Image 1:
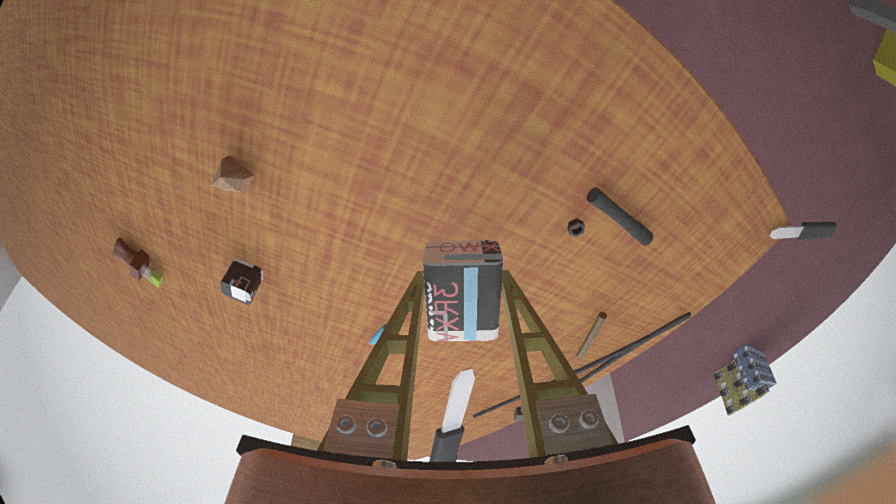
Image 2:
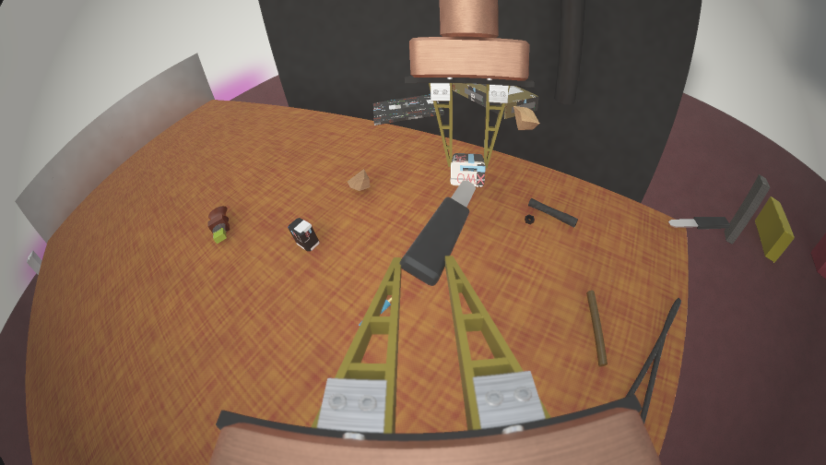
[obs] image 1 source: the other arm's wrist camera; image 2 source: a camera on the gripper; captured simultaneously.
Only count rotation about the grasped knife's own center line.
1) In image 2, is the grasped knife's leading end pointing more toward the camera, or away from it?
Away

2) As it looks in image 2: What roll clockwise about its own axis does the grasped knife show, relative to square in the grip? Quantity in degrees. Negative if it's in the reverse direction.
27
